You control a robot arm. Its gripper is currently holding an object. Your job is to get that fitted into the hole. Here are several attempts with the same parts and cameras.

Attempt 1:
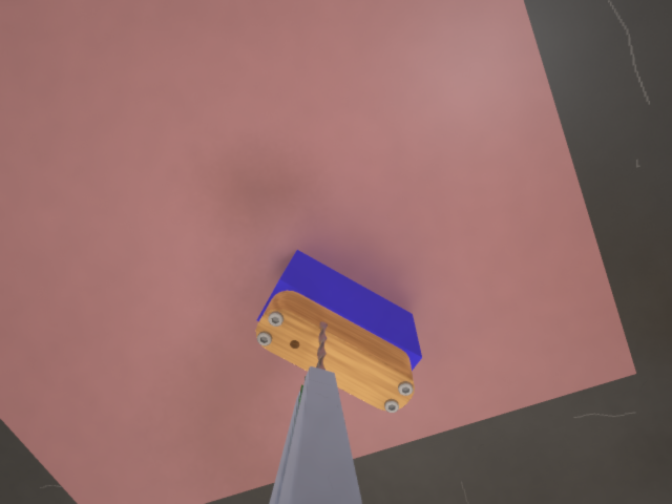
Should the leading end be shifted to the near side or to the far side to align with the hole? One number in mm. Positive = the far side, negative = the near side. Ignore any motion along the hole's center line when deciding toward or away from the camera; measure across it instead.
13.8
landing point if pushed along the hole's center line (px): (324, 323)

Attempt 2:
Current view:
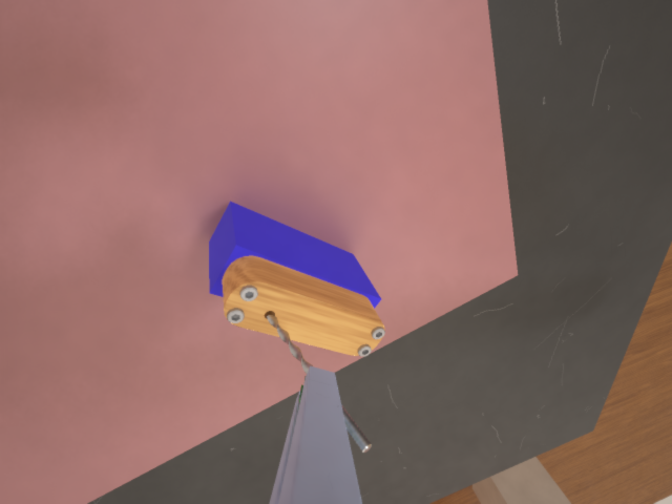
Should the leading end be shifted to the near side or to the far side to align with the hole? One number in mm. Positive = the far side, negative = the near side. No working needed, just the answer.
0.0
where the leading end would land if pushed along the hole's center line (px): (270, 315)

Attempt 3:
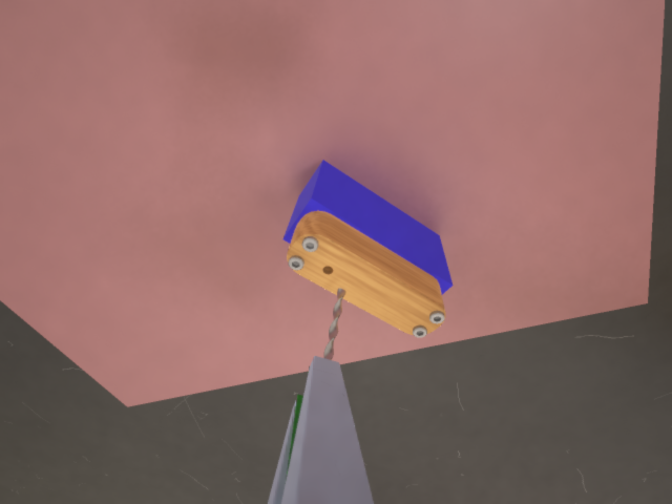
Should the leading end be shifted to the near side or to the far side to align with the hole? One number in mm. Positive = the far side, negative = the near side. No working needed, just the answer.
-1.2
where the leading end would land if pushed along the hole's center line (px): (343, 274)

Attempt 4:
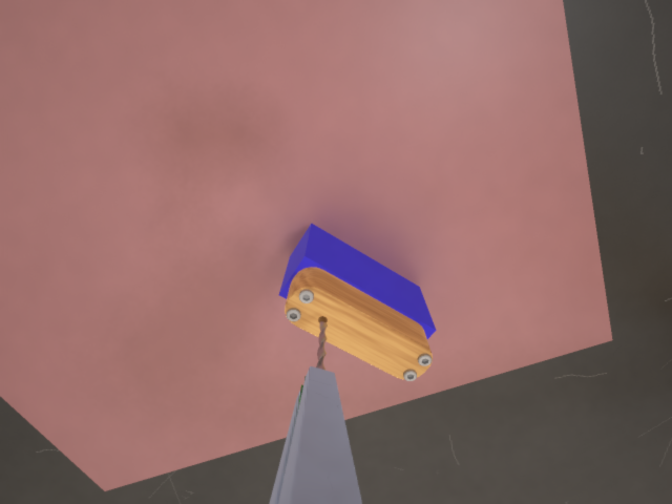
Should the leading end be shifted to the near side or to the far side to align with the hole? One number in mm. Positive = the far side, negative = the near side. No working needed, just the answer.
4.6
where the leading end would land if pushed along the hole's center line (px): (324, 311)

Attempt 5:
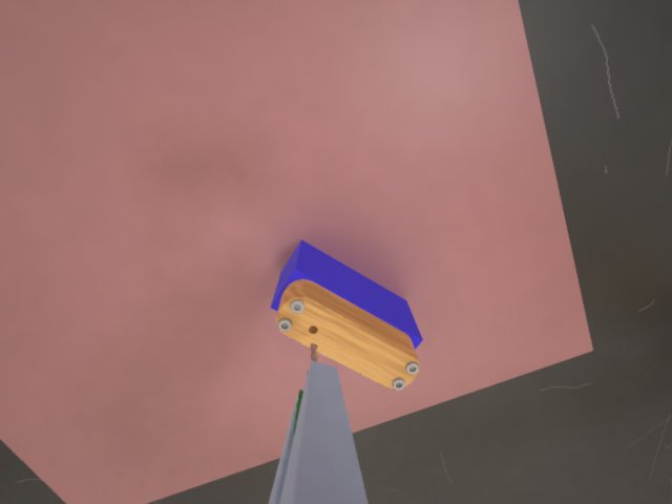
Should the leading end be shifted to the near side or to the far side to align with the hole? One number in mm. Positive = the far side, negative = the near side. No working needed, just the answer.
0.7
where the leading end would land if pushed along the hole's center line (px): (315, 328)

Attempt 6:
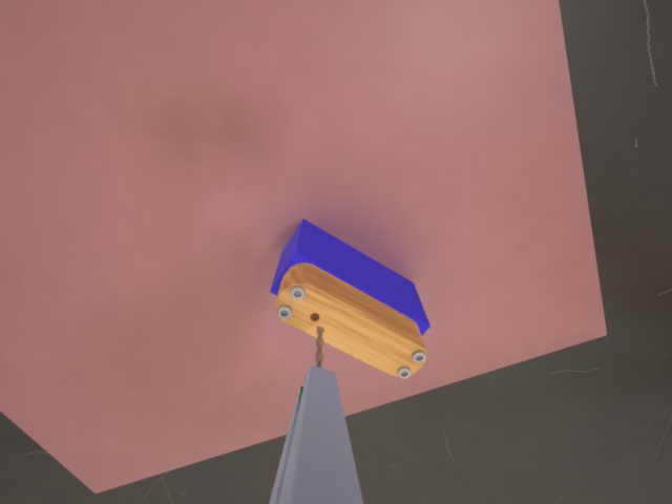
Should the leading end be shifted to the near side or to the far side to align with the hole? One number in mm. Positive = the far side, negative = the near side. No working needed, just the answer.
-0.8
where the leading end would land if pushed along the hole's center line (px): (321, 319)

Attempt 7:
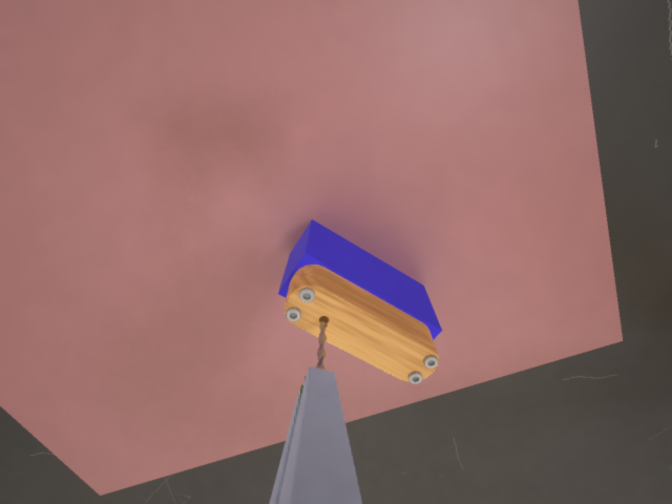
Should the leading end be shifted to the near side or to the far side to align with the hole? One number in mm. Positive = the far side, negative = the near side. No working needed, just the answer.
0.0
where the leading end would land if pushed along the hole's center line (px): (324, 320)

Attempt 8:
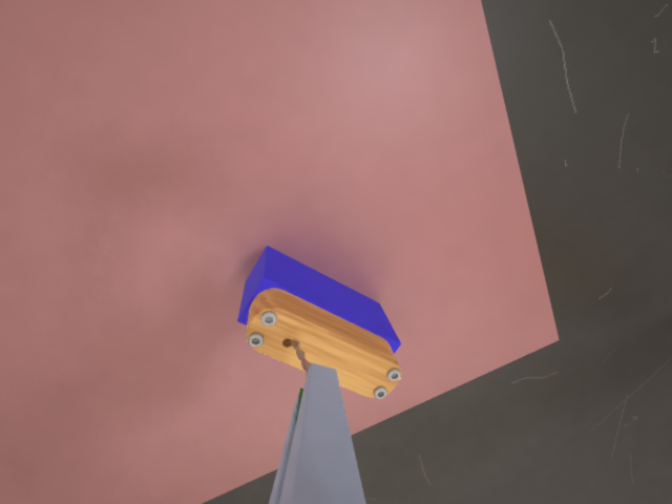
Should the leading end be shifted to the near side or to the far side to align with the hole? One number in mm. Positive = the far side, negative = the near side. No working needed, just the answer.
0.6
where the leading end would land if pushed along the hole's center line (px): (294, 341)
